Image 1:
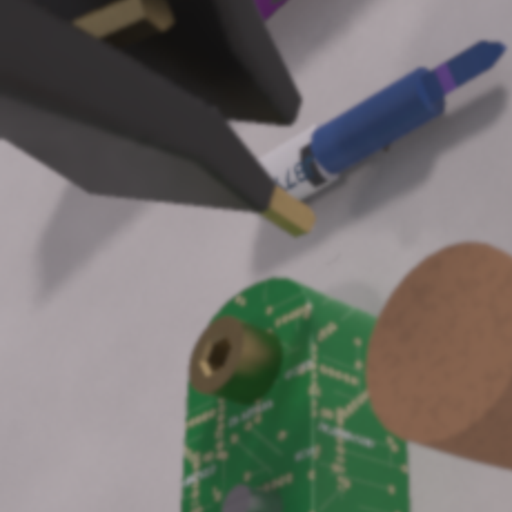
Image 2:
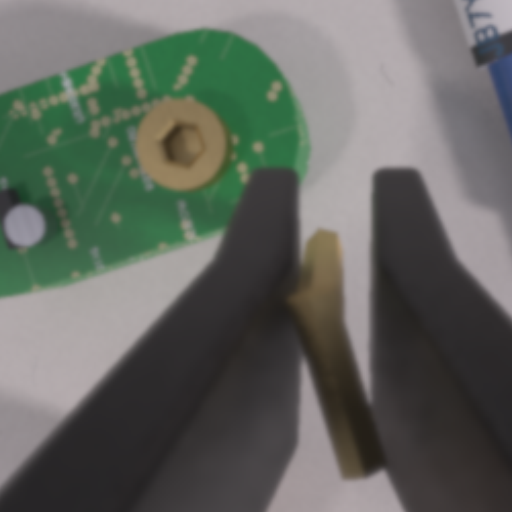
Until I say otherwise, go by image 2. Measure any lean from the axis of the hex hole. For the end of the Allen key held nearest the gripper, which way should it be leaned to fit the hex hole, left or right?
left
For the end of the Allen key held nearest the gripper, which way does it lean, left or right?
right
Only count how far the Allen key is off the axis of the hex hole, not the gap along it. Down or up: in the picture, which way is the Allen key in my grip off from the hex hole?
down
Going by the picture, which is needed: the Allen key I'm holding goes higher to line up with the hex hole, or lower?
higher
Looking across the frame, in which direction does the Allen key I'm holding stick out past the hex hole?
To the right.
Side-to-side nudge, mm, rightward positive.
-16.8 mm
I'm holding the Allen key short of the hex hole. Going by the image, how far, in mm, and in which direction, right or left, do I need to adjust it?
16.8 mm, left
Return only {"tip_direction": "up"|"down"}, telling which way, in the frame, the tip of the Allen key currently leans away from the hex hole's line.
{"tip_direction": "up"}
